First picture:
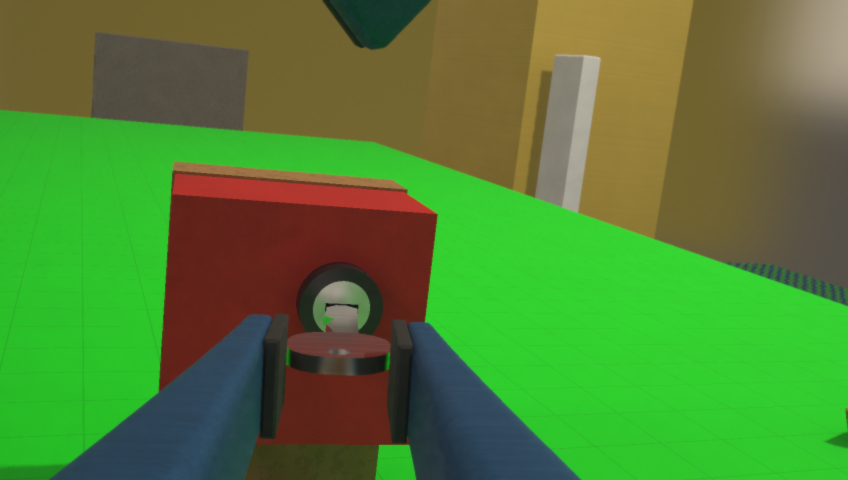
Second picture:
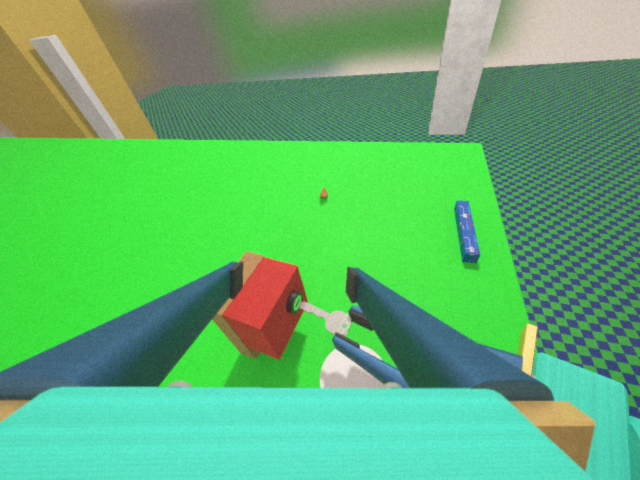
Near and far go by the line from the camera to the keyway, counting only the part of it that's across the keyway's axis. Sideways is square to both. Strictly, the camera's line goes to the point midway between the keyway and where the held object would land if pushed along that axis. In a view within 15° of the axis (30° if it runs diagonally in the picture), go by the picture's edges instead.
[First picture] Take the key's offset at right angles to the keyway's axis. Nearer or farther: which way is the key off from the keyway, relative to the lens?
Nearer
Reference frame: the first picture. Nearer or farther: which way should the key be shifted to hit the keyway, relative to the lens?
Farther
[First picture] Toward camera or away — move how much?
0.8 mm away from the camera.
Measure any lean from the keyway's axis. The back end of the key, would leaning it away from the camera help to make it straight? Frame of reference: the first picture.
Yes
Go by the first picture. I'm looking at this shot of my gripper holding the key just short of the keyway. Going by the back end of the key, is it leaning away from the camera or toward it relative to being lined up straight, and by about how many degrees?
Toward the camera, 8.9°
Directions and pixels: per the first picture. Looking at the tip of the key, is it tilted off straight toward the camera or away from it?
Away
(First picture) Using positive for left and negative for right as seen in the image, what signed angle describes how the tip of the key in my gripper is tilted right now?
-6.2°
